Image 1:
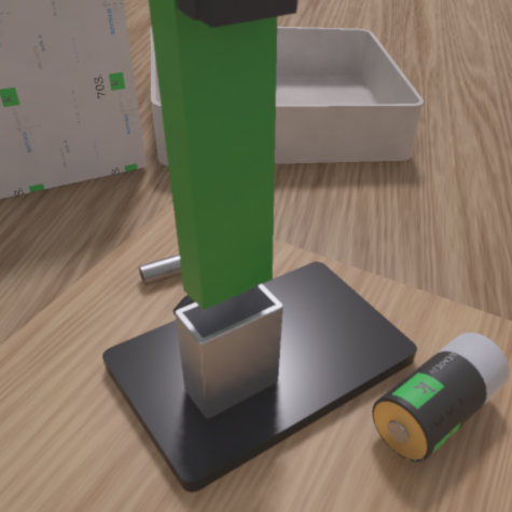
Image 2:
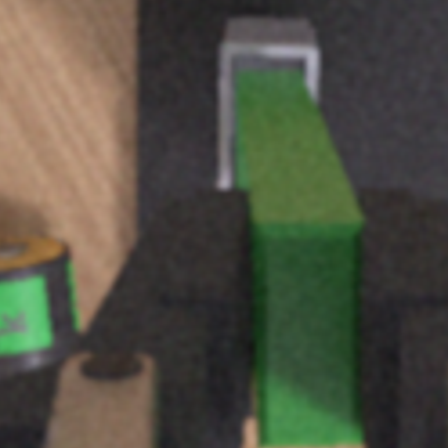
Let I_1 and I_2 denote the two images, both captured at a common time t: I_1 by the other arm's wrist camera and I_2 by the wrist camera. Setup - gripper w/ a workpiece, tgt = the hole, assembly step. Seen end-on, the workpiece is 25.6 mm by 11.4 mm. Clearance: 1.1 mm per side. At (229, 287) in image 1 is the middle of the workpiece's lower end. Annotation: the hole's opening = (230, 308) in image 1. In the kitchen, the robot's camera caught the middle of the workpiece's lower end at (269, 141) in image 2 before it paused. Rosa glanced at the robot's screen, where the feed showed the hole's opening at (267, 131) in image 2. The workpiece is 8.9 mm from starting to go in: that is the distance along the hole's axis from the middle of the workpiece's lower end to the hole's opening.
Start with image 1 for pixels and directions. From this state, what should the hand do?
Tilt the workpiece's back end 2° toward the viewer, pivoting on its tip. Then push it straight in.

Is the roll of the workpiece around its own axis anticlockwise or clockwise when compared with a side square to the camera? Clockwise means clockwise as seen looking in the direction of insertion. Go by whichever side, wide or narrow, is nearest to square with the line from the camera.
Anticlockwise
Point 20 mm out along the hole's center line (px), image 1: (228, 260)
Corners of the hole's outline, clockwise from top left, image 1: (181, 312), (254, 281), (277, 304), (202, 338)
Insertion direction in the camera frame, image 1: [-0.09, 0.70, 0.71]
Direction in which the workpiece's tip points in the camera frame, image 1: [-0.07, 0.73, 0.68]
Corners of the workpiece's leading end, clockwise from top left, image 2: (242, 76), (294, 75), (294, 204), (244, 205)
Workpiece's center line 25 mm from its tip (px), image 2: (276, 175)
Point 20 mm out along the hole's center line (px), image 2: (268, 155)
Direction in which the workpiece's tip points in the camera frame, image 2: [-0.07, -0.28, 0.96]
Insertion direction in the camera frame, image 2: [-0.03, -0.28, 0.96]
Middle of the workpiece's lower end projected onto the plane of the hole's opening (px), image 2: (268, 131)
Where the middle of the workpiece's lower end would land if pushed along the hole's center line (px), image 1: (229, 308)
